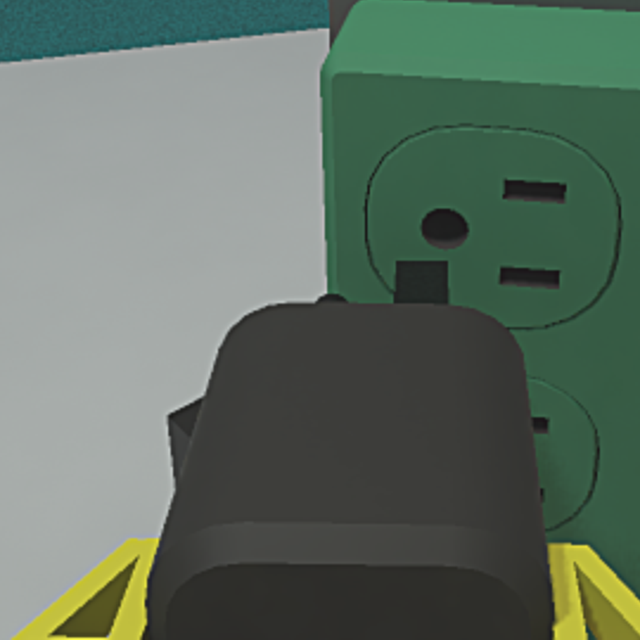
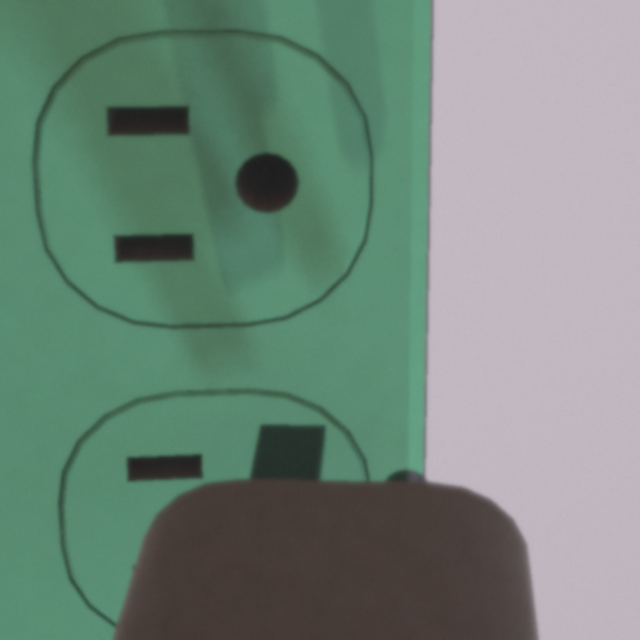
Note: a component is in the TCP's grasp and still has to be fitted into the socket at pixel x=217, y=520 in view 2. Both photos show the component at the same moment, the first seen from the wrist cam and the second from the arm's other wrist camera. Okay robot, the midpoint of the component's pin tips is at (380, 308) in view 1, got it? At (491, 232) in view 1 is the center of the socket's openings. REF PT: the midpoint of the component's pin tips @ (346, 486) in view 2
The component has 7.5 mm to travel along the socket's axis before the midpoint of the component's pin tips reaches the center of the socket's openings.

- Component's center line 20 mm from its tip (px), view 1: (371, 410)
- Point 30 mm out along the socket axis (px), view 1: (470, 389)
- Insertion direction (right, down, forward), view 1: [0.12, -0.42, 0.90]
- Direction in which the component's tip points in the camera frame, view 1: [0.00, -0.37, 0.93]
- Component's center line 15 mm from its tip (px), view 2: (338, 579)
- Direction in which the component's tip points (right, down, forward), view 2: [0.00, -0.37, 0.93]
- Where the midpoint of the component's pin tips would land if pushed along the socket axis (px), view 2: (341, 450)
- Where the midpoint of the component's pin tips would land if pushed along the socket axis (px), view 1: (389, 274)
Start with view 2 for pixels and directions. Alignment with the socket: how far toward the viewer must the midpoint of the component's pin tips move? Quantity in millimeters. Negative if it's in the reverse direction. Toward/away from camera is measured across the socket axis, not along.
-7.2
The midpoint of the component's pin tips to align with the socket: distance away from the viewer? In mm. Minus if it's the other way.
7.2
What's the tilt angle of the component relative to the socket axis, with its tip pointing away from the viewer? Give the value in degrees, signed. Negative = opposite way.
-3.2
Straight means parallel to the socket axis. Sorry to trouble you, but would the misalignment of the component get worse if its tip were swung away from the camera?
No
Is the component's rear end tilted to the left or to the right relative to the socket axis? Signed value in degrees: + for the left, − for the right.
6.6
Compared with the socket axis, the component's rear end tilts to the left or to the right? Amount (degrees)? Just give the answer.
6.6° left
